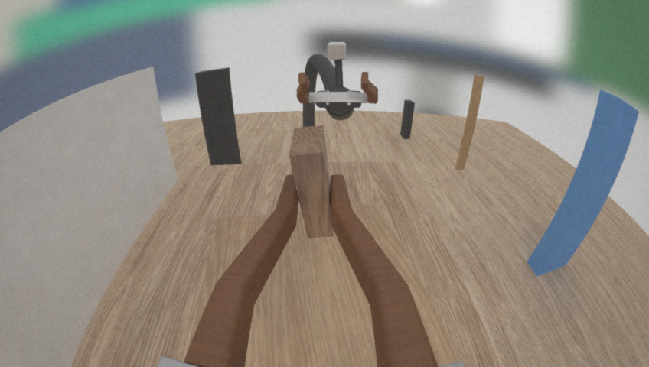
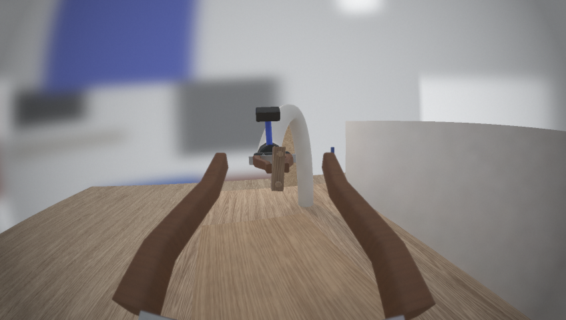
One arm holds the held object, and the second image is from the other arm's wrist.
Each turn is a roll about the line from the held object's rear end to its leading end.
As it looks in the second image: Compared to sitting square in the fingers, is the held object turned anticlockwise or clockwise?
clockwise
